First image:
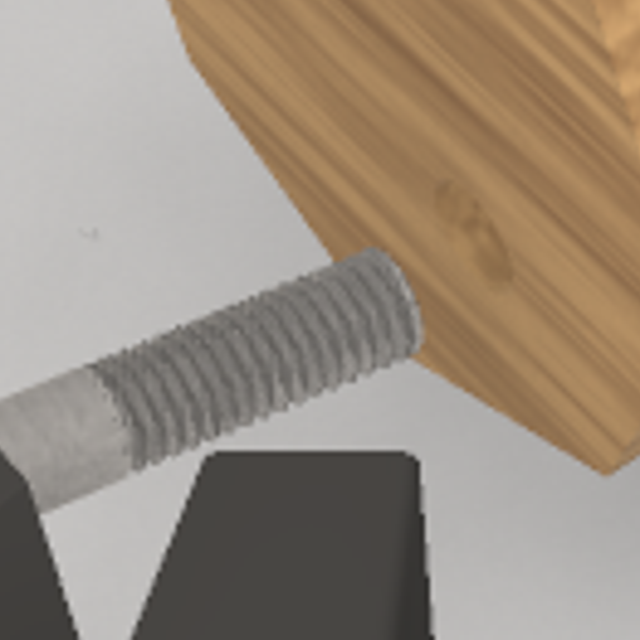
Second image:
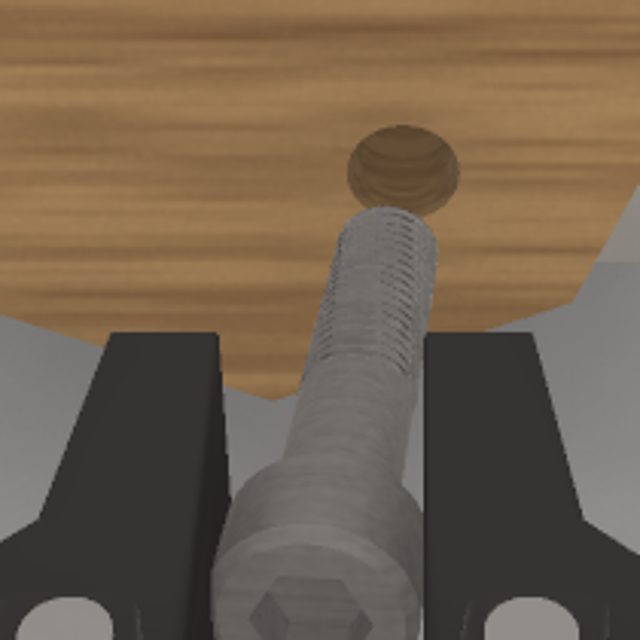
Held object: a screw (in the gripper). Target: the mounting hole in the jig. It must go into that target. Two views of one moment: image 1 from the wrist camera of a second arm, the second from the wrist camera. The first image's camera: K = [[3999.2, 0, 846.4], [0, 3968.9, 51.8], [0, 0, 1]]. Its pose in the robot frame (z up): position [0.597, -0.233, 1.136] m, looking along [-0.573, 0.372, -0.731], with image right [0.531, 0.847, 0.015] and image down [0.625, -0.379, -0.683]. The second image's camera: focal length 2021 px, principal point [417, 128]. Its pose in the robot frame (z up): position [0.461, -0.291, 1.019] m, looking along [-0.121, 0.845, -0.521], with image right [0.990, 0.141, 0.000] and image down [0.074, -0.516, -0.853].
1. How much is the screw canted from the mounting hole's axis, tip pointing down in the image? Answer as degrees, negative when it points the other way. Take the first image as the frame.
8
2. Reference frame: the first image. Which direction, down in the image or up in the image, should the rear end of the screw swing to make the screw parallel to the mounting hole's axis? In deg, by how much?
Down, 8°
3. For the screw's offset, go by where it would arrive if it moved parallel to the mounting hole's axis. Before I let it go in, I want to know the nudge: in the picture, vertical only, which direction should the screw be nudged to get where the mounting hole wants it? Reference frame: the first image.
Up
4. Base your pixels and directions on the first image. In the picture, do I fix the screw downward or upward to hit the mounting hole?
Fix it upward in the picture.
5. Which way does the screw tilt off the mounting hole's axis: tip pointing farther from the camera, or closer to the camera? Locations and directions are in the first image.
Farther
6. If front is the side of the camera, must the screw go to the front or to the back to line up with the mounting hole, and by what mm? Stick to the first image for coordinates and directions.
To the front, 3.3 mm.
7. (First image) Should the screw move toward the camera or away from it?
toward
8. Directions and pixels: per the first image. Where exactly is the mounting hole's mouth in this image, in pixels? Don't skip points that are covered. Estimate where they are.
[473, 236]
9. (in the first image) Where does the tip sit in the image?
[394, 300]
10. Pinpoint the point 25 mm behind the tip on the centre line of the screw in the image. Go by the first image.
[51, 444]
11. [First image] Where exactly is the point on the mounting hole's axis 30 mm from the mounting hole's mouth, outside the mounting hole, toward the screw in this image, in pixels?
[86, 467]
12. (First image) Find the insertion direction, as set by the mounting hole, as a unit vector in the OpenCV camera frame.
[0.76, -0.46, 0.45]
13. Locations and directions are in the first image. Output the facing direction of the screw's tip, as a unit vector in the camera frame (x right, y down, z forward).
[0.81, -0.34, 0.48]
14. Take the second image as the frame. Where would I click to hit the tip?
[387, 249]
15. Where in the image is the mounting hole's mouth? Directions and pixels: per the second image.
[403, 173]
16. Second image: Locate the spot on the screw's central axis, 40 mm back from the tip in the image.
[319, 577]
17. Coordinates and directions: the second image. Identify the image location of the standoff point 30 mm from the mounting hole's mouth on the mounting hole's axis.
[400, 422]
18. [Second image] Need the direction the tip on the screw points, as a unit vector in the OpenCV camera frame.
[0.09, -0.42, 0.90]
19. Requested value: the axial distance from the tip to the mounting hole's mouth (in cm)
0.58 cm
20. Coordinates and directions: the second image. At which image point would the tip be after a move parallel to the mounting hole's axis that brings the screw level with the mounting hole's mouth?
[388, 207]
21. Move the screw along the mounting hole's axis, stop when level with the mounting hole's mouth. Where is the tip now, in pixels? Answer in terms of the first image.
[465, 257]
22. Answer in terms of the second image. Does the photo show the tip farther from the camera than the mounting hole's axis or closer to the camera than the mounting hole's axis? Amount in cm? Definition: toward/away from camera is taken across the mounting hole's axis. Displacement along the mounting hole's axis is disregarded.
Farther, 0.32 cm
